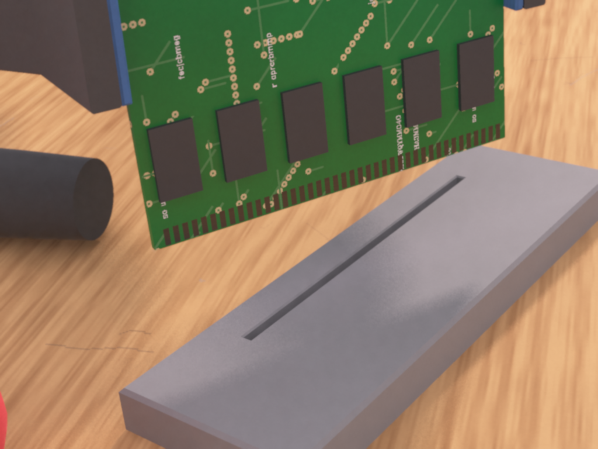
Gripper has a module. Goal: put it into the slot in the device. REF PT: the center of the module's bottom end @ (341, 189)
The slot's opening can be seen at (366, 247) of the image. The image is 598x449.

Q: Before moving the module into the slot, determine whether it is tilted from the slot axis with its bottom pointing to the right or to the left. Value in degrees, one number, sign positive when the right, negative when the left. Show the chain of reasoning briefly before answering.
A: Bottom at (341, 189)
30 mm back along its center line: (329, 52)
If it were straight, that would be at (331, 52)
The difference has a component of 2.3 px to the left
At about 5.07 px/mm, that's 2.3 / 5.07 = 0.5 mm
Its tail end leans asin(0.5 / 30) = 1° that way, so its bottom points to the right
So: 1

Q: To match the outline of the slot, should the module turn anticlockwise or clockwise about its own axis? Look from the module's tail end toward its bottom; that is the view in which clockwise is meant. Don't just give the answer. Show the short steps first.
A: Across its bottom, its midline runs from (163, 246) to (495, 139)
Matched to the slot, that would run from (213, 274) to (440, 122)
So it's rolled about 24° clockwise
So: Anticlockwise

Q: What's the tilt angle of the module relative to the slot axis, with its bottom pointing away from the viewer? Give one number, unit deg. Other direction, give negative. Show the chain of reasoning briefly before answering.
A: Bottom at (341, 189)
30 mm back along its center line: (329, 52)
If it were straight, that would be at (331, 52)
The difference has a component of 0.5 px away from the viewer
At about 1.61 px/mm, that's 0.5 / 1.61 = 0.3 mm
Its tail end leans asin(0.3 / 30) = 1° that way, so its bottom points toward the viewer
So: -1

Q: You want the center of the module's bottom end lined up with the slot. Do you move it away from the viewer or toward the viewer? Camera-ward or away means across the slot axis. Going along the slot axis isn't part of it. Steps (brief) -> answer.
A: Bottom at (341, 189), slot at (366, 247)
Gap along the axis ≈ 20.8 mm
Pushed straight in, it lands at (347, 274)
Its miss has a component of 25.5 px toward the viewer
Scale that way ≈ 2.21 px/mm
Offset = 25.5 / 2.21 = 11.5 mm
So: Away

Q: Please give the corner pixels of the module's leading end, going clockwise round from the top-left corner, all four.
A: (161, 245), (493, 138), (497, 140), (164, 248)

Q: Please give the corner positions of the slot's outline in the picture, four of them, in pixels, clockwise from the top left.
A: (247, 332), (453, 178), (461, 179), (255, 335)

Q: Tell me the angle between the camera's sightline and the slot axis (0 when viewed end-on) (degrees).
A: 61
